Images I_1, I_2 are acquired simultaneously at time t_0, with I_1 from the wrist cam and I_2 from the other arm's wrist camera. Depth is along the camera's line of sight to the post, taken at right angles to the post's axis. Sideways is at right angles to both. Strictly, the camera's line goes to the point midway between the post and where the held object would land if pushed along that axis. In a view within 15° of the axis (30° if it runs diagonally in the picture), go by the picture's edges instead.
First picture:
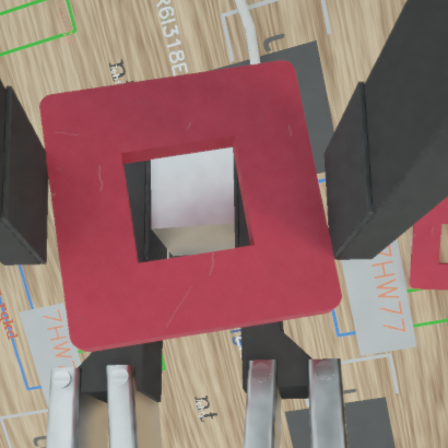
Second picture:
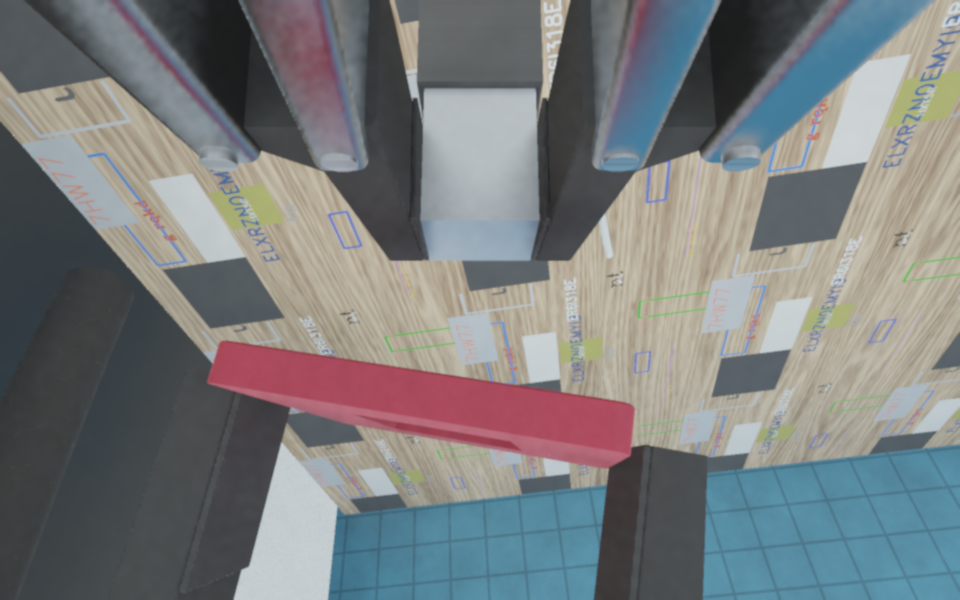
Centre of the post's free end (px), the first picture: (192, 185)
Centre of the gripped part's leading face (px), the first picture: (187, 207)
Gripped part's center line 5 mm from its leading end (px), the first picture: (186, 199)
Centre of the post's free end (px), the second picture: (479, 242)
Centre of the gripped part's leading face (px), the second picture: (451, 399)
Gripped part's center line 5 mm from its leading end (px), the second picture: (446, 429)
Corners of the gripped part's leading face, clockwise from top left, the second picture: (211, 337), (638, 403), (609, 439), (353, 397)
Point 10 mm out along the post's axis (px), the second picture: (479, 287)
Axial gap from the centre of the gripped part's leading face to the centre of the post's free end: 35.1 mm
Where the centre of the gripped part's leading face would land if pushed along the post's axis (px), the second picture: (454, 205)
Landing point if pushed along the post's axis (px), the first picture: (210, 250)

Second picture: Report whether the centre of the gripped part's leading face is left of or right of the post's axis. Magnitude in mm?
Left, 5.1 mm

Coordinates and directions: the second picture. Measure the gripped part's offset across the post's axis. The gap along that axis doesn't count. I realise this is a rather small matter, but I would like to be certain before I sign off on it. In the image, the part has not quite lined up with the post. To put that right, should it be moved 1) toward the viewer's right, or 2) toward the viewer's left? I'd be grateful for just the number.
1

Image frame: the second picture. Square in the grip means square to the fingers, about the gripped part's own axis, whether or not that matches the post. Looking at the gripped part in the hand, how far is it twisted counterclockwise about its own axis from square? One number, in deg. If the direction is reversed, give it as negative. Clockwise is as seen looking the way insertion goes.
8

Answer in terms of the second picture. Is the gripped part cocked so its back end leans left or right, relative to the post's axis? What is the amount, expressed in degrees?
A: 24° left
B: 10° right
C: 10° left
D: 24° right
C

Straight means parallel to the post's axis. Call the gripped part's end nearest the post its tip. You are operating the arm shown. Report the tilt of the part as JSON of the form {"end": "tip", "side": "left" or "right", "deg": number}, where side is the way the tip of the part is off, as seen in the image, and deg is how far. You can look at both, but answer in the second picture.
{"end": "tip", "side": "right", "deg": 10}

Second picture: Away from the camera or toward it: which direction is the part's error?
Toward the camera.

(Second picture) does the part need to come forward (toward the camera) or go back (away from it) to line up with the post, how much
back, 18.4 mm

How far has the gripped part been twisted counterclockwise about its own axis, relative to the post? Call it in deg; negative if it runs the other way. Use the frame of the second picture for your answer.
8
